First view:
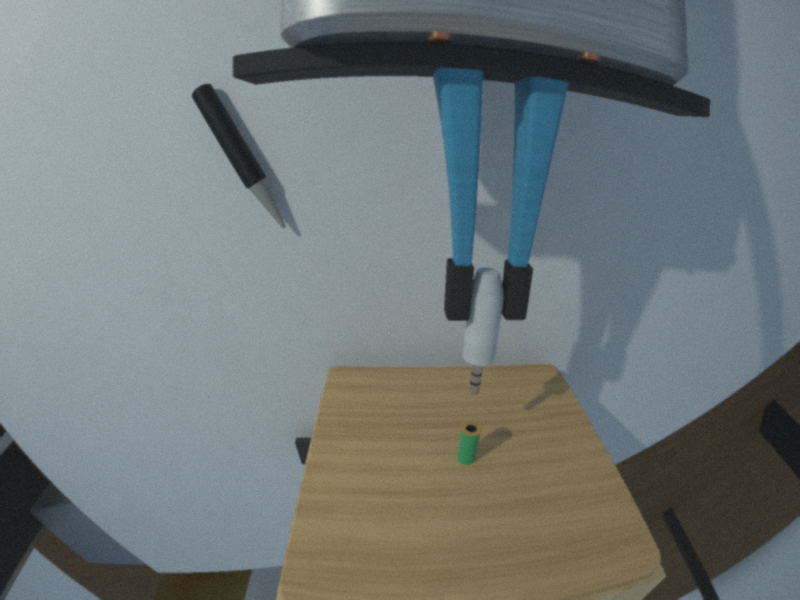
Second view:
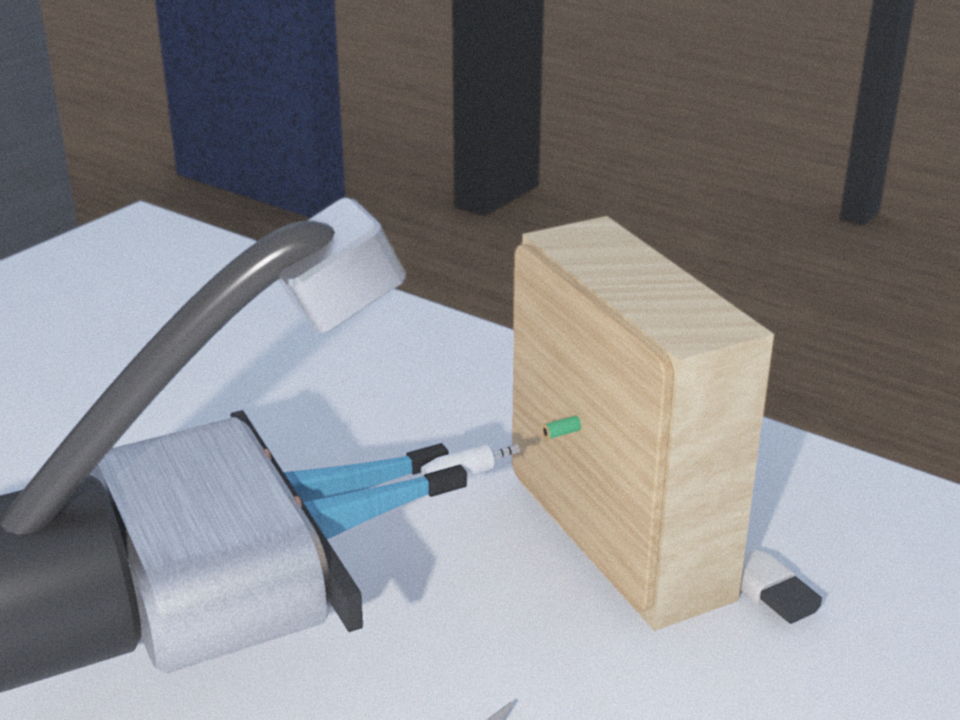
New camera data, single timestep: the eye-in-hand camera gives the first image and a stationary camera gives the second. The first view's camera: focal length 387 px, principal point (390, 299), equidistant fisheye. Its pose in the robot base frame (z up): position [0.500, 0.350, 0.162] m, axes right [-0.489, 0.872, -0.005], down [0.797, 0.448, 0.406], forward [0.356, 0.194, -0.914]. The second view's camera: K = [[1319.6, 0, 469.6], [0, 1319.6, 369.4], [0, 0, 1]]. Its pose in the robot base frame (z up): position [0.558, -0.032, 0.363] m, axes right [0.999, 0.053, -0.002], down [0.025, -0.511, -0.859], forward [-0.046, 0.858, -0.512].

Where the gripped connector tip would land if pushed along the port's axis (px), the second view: (544, 440)
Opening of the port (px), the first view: (471, 428)
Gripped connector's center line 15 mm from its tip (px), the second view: (485, 457)
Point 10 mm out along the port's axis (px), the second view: (523, 438)
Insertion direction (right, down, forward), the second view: [0.90, -0.23, 0.38]
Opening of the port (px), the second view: (545, 431)
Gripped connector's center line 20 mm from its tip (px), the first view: (481, 340)
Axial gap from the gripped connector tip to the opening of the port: 12.0 mm

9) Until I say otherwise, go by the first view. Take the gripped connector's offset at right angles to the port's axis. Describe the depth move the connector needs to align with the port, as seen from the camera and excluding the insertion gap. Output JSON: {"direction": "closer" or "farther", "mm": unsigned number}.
{"direction": "closer", "mm": 4.2}

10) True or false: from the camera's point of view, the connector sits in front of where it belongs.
False
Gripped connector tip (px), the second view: (518, 448)
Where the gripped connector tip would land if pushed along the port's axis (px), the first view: (469, 420)
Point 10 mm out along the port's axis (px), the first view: (475, 405)

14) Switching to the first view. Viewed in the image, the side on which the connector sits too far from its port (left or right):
Left

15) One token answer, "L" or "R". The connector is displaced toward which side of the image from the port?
L
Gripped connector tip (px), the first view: (473, 392)
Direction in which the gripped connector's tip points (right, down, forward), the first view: [0.00, 0.91, 0.41]
